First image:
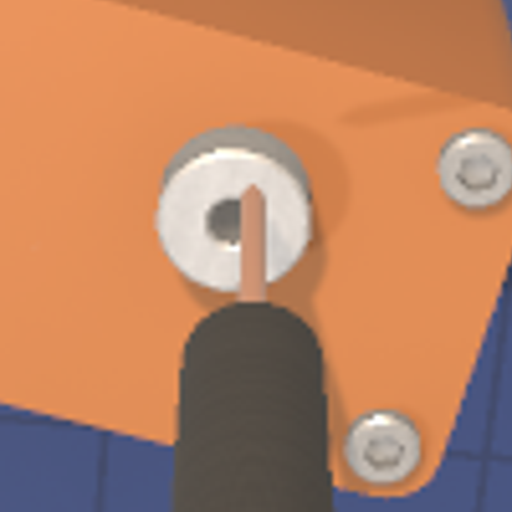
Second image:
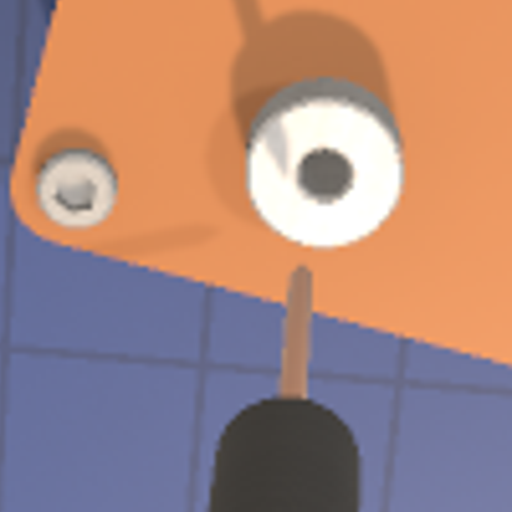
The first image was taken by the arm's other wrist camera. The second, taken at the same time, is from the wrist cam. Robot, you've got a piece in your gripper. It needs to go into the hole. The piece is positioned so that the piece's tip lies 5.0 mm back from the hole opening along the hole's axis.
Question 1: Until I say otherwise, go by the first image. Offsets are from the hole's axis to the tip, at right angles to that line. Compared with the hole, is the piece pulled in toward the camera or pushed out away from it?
Pulled in
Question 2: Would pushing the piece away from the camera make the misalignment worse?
No
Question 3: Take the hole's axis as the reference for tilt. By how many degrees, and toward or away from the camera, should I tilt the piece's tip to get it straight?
2 degrees, toward the camera.
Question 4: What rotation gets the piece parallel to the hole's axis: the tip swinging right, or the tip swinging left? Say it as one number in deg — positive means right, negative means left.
1
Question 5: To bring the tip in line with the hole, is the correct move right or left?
left
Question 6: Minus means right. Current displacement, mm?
-1.4 mm
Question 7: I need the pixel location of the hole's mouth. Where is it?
(233, 224)
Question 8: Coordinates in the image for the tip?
(252, 185)
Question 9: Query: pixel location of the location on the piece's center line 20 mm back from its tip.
(252, 289)
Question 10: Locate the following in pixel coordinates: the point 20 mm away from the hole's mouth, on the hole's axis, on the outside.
(226, 335)
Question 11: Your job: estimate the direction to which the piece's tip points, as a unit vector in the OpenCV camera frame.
[-0.03, -0.29, 0.96]
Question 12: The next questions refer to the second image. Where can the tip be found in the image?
(302, 264)
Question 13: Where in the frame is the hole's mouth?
(324, 175)
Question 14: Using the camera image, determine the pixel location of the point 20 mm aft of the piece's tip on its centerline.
(293, 378)
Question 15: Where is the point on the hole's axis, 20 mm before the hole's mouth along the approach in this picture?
(324, 270)
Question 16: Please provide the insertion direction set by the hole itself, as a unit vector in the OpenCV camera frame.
[0.01, -0.33, 0.94]
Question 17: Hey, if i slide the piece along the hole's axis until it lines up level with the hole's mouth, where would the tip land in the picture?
(302, 241)
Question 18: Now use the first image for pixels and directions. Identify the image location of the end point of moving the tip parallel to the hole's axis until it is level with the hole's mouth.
(254, 160)
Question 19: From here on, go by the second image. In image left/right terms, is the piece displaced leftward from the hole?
Yes
